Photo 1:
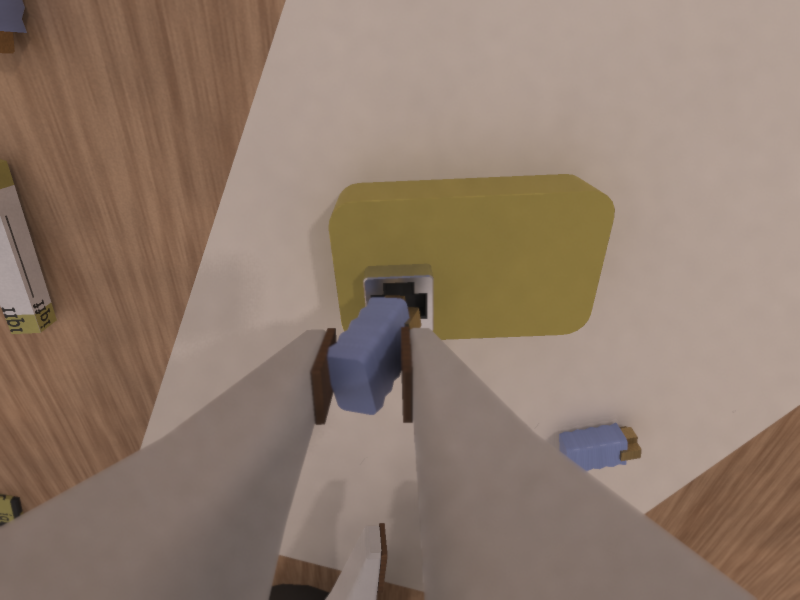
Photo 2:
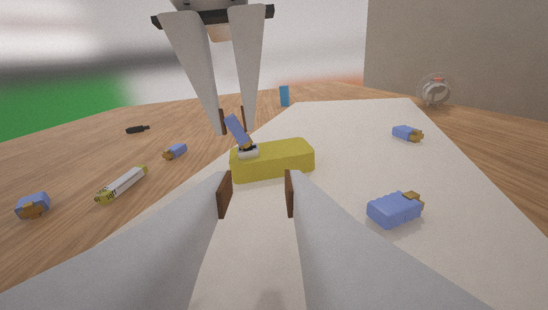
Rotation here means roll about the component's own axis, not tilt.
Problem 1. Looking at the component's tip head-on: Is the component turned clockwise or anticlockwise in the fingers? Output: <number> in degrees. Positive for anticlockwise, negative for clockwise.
-10
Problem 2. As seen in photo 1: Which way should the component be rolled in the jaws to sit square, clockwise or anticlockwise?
Clockwise
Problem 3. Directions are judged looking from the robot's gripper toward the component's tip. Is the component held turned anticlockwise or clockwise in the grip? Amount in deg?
10° anticlockwise
